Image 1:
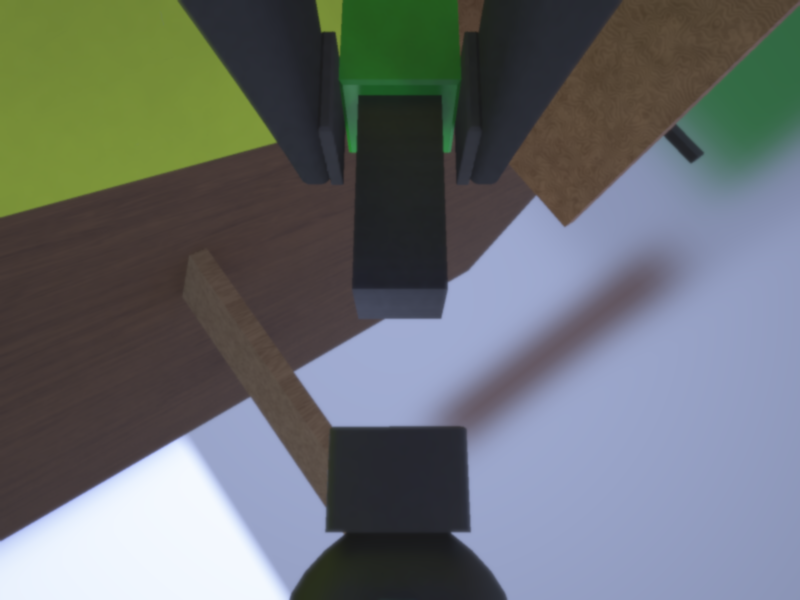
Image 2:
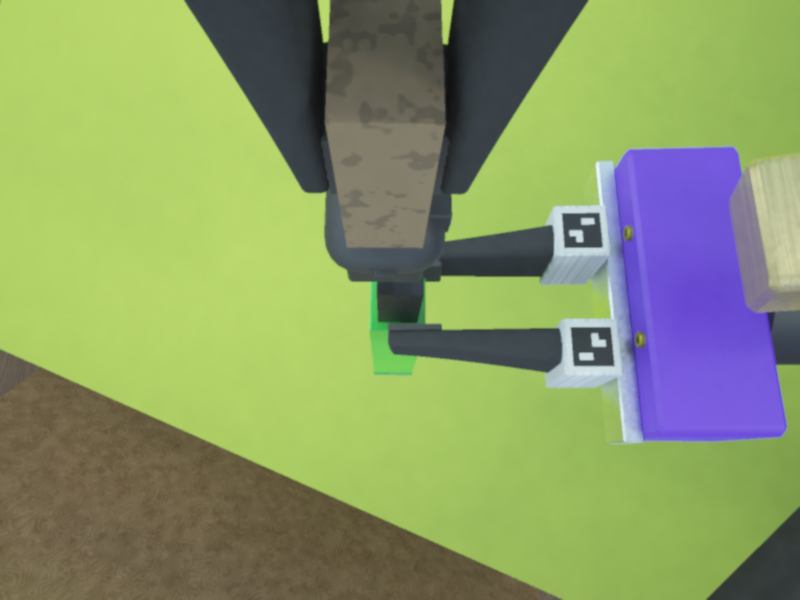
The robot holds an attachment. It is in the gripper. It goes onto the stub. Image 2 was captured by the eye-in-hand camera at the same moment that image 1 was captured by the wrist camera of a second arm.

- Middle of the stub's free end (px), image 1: [399, 305]
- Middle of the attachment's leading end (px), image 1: [398, 434]
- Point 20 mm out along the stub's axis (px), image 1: [399, 440]
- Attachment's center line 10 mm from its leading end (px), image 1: [398, 506]
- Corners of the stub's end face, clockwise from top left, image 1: [351, 289], [448, 289], [441, 318], [358, 318]
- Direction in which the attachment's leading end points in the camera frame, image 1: [0.00, -0.94, 0.34]
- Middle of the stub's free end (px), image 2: [400, 272]
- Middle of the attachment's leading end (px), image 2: [384, 248]
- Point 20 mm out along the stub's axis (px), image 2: [402, 247]
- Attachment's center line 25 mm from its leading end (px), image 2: [385, 205]
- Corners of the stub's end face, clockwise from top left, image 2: [377, 250], [423, 250], [424, 295], [376, 294]
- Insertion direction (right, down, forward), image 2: [-0.03, 0.27, 0.96]
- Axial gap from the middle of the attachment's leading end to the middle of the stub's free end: 19 mm
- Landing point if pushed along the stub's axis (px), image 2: [384, 271]
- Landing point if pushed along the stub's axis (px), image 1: [398, 314]
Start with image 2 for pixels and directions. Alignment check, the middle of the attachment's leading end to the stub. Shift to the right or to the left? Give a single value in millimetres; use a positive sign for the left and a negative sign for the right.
-5
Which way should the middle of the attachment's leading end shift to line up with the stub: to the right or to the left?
Right
